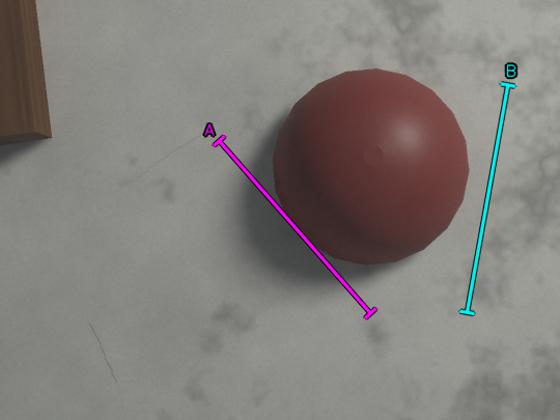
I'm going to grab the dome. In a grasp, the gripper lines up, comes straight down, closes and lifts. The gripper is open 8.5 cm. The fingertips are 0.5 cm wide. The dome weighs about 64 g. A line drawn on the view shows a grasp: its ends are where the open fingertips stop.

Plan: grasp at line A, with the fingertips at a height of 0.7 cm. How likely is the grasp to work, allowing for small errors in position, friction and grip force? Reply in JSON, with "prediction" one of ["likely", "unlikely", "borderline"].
{"prediction": "unlikely"}
